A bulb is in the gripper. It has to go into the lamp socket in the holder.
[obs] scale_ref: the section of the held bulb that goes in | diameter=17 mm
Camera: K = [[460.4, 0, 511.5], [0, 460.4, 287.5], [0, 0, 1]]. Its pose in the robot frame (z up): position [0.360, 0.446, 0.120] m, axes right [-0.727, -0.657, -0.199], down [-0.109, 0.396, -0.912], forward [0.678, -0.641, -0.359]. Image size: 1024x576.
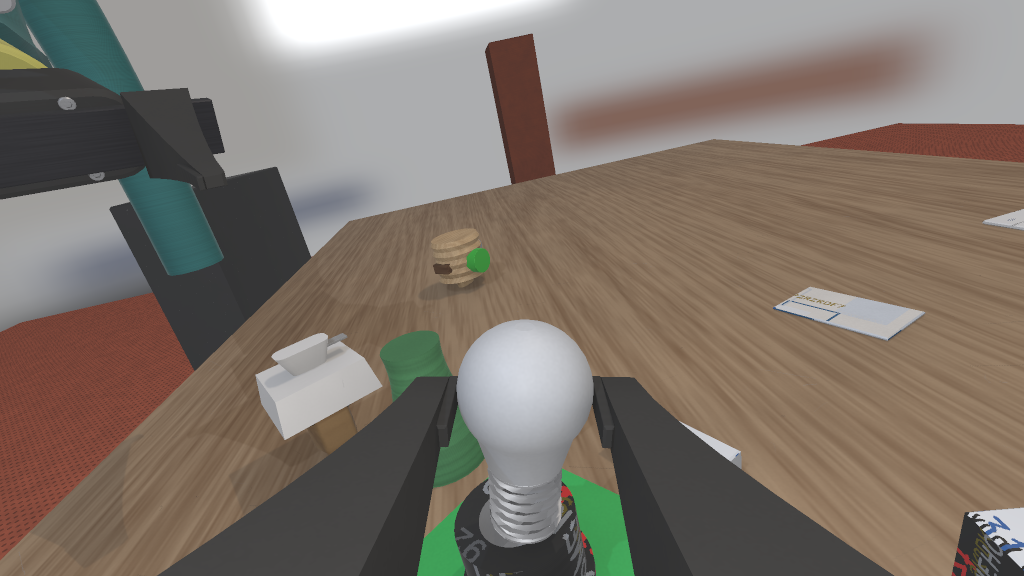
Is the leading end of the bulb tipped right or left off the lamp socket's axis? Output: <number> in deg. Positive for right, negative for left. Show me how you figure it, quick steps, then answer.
Leading end at (525,515)
30 mm back along its center line: (524,408)
If it were straight, that would be at (498,411)
The difference has a component of 26.2 px right
At about 4.74 px/mm, that's 26.2 / 4.74 = 5.5 mm
Its tail end leans asin(5.5 / 30) = 11° that way, so its leading end points left
So: -11
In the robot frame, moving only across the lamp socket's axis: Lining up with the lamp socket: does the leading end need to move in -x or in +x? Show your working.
Move right ≈ -2.4 mm, along [-0.60, -0.80, 0.00]
Move away from the camera ≈ 2.6 mm, along [0.80, -0.60, 0.00]
x: -2.4 × -0.6 + 2.6 × 0.8 = 3.5 mm
So: +x
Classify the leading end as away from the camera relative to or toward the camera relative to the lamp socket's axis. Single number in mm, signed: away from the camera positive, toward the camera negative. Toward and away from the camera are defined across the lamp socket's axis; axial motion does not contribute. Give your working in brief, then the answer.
Leading end at (525,515), lamp socket at (514,514)
Gap along the axis ≈ 1.6 mm
Pushed straight in, it lands at (526,520)
Its miss has a component of 9.0 px toward the camera
Scale that way ≈ 3.4 px/mm
Offset = 9.0 / 3.4 = 2.6 mm
So: -2.6
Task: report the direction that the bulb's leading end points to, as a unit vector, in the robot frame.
[0.13, 0.13, -0.98]
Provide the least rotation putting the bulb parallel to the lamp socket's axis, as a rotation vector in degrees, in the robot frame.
[-8, 8, 0]
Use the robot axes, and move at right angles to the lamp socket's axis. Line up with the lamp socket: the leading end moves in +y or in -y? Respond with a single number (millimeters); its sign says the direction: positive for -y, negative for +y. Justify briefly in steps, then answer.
Move right ≈ -2.4 mm, along [-0.60, -0.80, 0.00]
Move away from the camera ≈ 2.6 mm, along [0.80, -0.60, 0.00]
y: -2.4 × -0.8 + 2.6 × -0.6 = 0.4 mm
So: -0.4
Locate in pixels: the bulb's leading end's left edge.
(492,520)
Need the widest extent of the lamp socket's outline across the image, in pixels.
74 px
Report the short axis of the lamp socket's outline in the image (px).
58 px
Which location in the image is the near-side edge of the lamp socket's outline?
(522,545)
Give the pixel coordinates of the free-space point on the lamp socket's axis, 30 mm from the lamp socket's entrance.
(487,413)
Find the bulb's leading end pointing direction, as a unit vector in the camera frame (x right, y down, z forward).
[0.01, 0.93, 0.36]
